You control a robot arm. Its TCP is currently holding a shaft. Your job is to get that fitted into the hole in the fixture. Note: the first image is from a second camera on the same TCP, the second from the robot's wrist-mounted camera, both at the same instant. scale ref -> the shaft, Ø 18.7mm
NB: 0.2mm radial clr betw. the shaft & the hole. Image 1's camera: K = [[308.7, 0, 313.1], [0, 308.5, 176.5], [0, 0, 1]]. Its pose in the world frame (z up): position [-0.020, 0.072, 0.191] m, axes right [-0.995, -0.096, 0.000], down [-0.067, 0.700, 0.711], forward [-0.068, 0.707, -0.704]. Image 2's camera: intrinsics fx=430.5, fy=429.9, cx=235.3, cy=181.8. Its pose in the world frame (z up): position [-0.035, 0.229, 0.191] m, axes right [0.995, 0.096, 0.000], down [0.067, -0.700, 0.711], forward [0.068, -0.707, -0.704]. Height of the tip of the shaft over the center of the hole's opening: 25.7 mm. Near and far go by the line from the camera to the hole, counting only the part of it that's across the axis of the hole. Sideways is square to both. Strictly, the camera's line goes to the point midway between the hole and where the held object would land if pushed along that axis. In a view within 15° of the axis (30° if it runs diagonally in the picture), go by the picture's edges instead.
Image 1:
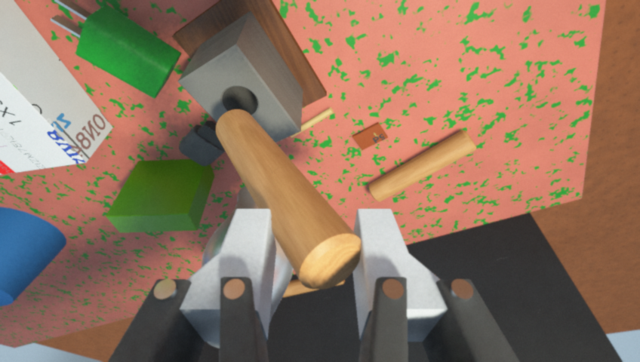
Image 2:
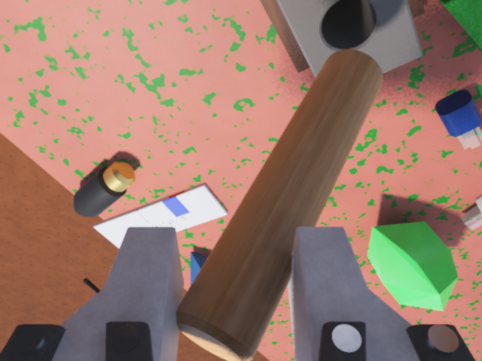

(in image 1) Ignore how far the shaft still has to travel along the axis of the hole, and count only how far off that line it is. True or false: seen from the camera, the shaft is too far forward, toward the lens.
True
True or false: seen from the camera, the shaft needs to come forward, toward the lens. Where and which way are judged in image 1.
False
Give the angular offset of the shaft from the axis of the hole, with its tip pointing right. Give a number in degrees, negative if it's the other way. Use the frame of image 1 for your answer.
-21
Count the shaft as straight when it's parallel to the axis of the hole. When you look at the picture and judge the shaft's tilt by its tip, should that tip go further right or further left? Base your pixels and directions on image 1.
The tip should go further right.
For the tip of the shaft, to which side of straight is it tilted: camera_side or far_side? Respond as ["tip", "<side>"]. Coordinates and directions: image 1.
["tip", "far_side"]
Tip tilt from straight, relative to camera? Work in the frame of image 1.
21° away from the camera.
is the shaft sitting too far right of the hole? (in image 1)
yes
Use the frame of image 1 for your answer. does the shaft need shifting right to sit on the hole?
no
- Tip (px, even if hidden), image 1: [235, 127]
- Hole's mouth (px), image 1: [239, 103]
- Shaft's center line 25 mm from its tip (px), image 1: [252, 150]
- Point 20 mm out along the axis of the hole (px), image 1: [233, 125]
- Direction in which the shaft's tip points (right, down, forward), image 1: [-0.46, -0.50, 0.73]
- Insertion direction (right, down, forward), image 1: [0.00, -0.71, 0.70]
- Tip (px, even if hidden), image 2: [354, 72]
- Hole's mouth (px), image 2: [349, 25]
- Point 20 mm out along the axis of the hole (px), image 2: [360, 54]
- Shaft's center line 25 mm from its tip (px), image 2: [325, 125]
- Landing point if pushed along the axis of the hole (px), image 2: [340, 33]
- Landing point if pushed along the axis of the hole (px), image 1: [243, 98]
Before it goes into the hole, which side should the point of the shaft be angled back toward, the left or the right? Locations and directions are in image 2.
It should be angled back toward the left.
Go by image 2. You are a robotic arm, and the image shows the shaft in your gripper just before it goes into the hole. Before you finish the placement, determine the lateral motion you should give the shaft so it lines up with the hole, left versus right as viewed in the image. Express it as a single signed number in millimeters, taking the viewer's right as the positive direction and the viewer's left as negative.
+3.8 mm
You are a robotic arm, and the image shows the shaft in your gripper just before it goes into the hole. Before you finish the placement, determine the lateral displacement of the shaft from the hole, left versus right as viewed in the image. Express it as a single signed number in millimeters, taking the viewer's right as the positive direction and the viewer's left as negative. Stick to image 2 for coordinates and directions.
-3.8 mm
